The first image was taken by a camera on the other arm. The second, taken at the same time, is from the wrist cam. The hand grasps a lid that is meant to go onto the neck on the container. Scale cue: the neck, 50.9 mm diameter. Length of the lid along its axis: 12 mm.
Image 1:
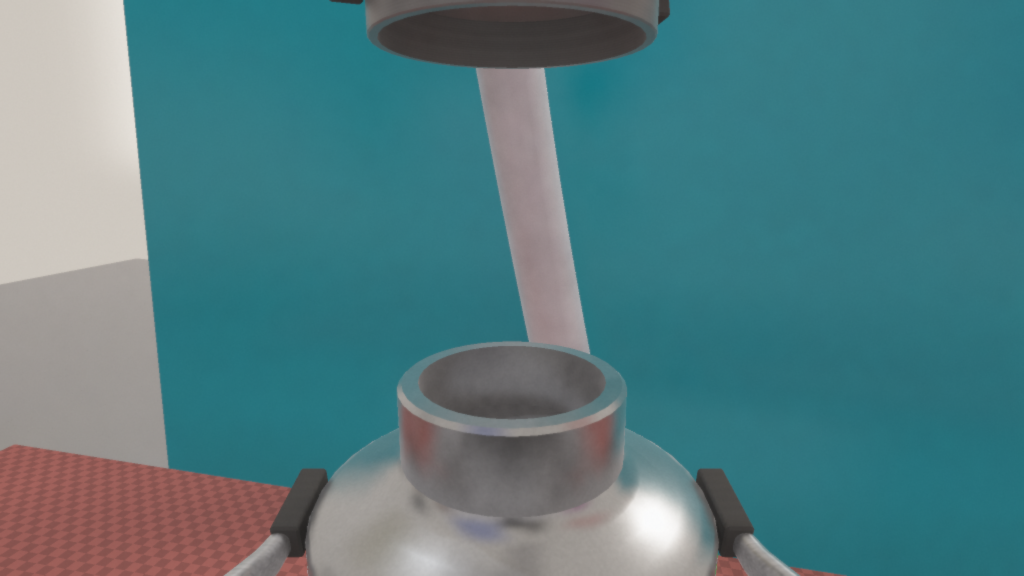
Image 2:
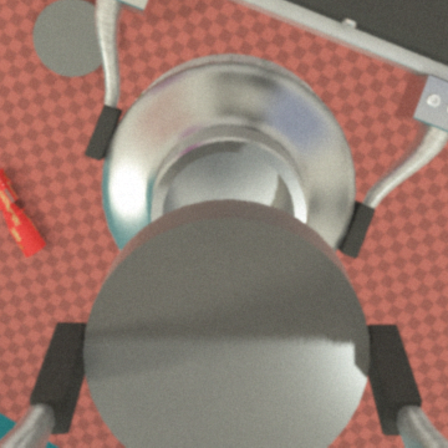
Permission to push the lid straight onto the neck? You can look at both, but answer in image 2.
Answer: Yes. It's lined up and straight, so push it straight on.
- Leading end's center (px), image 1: [511, 44]
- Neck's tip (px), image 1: [512, 376]
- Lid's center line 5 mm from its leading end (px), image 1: [511, 16]
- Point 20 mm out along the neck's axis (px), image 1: [511, 289]
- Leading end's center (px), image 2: [227, 325]
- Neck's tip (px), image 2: [228, 216]
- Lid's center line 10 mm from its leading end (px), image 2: [227, 350]
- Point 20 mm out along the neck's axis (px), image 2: [228, 239]
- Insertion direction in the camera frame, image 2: [-0.01, -0.14, 0.99]
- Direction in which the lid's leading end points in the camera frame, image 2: [-0.01, -0.14, 0.99]
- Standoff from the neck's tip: 0.069 m
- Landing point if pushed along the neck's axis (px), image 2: [228, 216]
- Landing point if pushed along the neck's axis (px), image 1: [511, 376]

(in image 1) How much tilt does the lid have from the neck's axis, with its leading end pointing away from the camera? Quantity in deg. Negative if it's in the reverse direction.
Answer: 0.0
